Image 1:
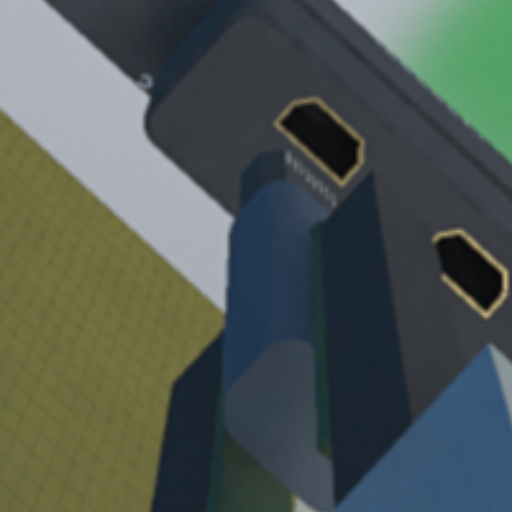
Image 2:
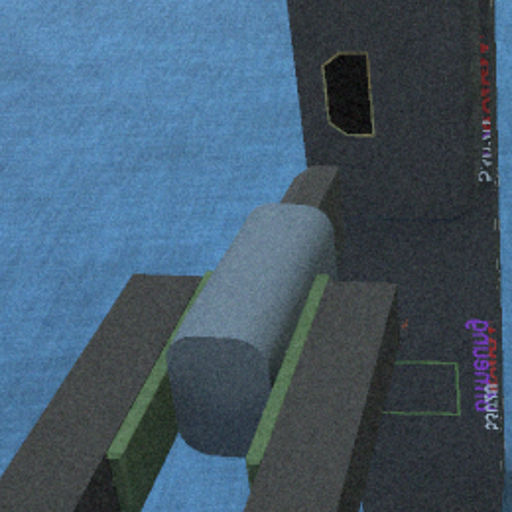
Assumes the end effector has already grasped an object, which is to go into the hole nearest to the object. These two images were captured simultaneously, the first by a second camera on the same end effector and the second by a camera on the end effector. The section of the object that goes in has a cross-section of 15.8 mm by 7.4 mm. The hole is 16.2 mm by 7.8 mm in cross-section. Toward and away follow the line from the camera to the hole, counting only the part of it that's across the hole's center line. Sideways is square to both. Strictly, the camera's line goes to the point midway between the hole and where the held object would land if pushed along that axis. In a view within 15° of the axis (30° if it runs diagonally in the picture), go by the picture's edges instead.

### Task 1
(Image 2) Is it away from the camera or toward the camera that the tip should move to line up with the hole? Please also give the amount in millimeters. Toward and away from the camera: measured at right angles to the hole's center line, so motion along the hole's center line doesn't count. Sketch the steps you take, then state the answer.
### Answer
Image 2: tip at (320, 207), hole at (348, 94)
Image 1: tip at (293, 189), hole at (323, 136)
Let g be the gap along the axis, d the offset away from image 2's camera, and s the offset to the right in image 2
s ≈ 3.4 mm
In image 2 it looks 18.8 mm out along the axis: 0.46 g + 0.89 d - 0.02 s = 18.8
In image 1 it looks 7.0 mm out along the axis: 0.43 g - 0.86 d + 0.28 s = 7.0
Solving: g = 27.8 mm, d = 6.8 mm
Answer: 6.8 mm toward
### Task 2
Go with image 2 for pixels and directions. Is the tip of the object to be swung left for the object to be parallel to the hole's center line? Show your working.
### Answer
Tip at (320, 207)
30 mm back along its center line: (266, 312)
If it were straight, that would be at (273, 317)
The difference has a component of 8.5 px left
At about 7.28 px/mm, that's 8.5 / 7.28 = 1.2 mm
Its back end leans asin(1.2 / 30) = 2° that way, so its tip points right
Answer: yes
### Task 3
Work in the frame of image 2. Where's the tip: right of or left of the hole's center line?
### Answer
right
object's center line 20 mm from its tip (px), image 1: (299, 266)
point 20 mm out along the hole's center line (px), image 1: (327, 194)
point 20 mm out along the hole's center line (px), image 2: (325, 144)
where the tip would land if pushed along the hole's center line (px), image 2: (352, 131)
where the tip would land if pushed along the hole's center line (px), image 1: (293, 109)
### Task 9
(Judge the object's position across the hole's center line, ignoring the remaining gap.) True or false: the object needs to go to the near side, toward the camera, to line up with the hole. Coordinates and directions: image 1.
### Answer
False
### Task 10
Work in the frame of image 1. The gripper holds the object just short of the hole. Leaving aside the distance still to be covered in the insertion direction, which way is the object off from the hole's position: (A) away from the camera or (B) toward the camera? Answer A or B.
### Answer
B
